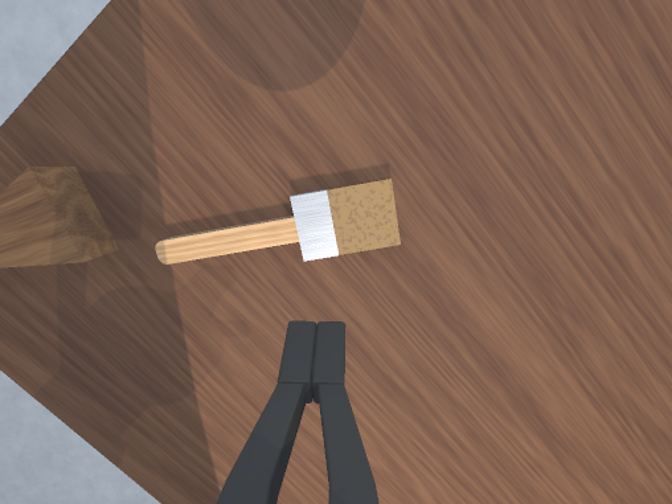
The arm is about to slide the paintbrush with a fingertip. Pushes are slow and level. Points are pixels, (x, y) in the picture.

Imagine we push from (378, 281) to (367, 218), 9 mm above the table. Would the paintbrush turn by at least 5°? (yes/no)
yes
